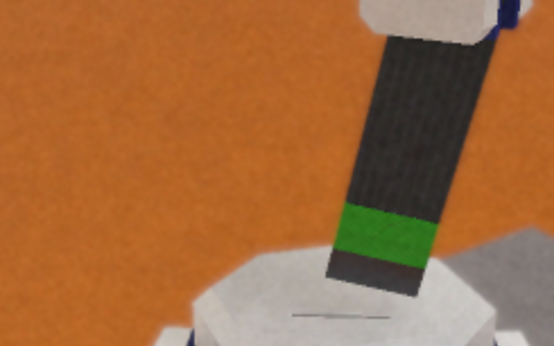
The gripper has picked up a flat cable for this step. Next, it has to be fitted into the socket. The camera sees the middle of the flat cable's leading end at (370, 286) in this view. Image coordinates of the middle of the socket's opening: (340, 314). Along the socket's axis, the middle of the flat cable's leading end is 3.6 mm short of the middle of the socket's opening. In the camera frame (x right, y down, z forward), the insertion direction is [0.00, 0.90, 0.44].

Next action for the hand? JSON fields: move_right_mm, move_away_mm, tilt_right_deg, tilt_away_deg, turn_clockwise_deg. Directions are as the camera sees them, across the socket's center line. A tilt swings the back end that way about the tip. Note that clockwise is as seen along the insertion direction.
{"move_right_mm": -3.5, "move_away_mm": 0.0, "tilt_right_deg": -12, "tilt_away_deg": 11, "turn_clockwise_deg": 0}
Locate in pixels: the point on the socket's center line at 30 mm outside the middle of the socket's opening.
(343, 55)
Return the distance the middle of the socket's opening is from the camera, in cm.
14.8 cm
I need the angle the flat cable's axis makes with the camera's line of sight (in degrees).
58°
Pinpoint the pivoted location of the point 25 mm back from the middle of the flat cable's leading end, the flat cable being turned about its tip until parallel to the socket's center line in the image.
(375, 69)
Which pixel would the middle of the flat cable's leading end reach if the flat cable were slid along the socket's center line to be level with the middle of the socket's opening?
(370, 315)
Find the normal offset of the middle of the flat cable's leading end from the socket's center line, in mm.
3.5 mm
